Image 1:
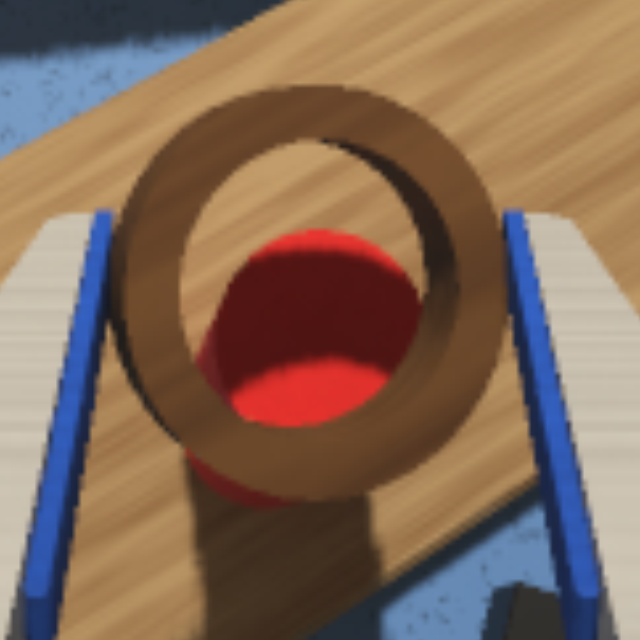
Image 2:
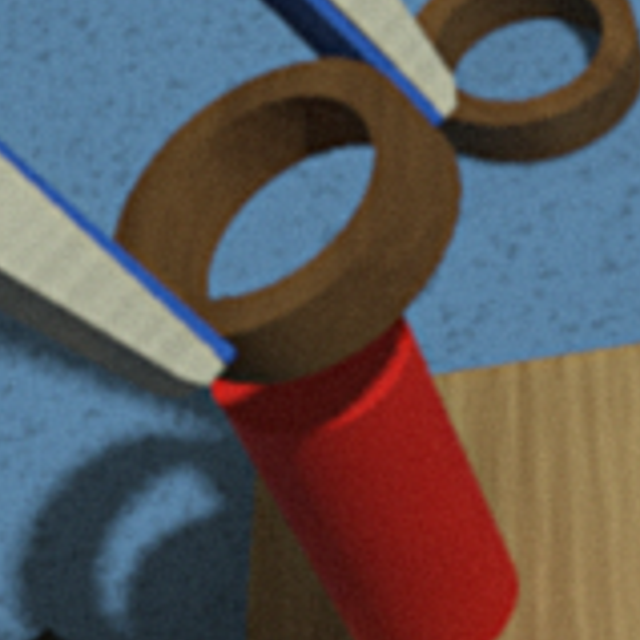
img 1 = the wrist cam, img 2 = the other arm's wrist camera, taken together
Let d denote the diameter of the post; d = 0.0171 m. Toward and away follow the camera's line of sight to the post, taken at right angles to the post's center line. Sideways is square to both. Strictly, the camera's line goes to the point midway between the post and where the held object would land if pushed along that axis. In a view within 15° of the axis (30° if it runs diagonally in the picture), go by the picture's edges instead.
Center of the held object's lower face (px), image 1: (294, 281)
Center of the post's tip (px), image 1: (323, 340)
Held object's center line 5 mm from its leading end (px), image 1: (312, 285)
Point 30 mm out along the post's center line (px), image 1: (383, 261)
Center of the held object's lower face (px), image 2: (315, 244)
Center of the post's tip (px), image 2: (310, 353)
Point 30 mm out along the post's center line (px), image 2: (198, 129)
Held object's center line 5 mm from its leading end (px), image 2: (280, 211)
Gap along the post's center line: 1.20 cm
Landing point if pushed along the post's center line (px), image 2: (354, 328)
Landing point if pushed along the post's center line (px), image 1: (276, 311)
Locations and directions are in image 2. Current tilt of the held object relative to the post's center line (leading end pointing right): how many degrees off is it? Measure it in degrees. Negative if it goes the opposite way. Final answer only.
15
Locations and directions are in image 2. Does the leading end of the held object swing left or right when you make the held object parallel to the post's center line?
Left
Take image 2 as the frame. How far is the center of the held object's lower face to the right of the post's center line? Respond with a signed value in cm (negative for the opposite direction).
0.42
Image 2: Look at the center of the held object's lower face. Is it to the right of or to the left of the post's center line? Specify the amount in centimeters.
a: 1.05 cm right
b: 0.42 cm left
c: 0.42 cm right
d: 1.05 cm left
c
